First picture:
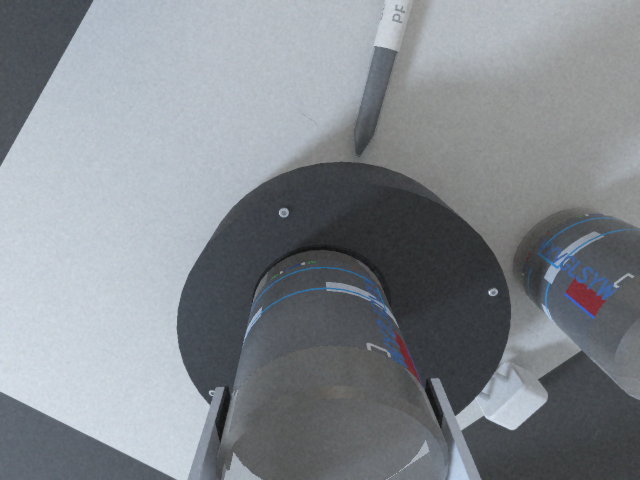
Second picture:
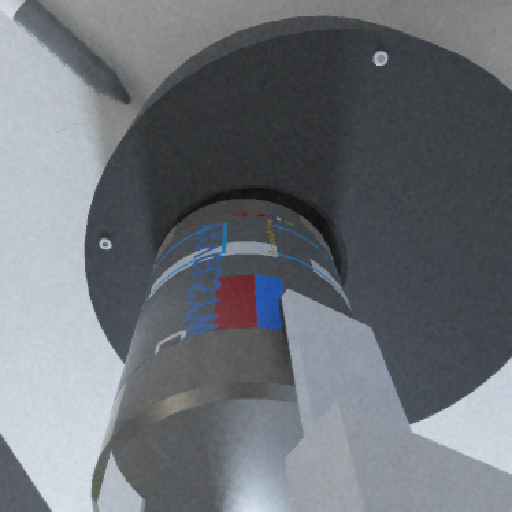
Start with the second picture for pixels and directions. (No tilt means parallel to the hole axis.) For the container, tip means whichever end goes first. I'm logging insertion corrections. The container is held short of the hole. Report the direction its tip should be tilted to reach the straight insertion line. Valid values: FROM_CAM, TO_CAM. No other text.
TO_CAM

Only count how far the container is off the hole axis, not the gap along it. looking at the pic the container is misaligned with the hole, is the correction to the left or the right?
to the right
